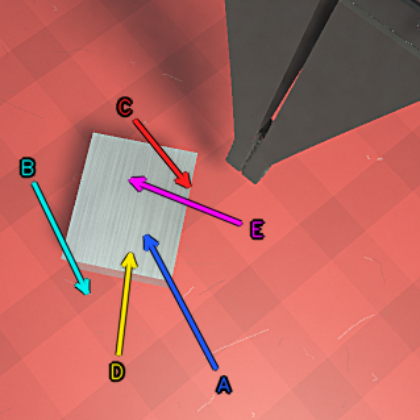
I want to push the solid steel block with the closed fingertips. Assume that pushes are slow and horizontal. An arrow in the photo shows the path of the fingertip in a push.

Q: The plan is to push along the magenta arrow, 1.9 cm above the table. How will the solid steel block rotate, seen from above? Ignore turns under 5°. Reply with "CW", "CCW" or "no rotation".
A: CCW
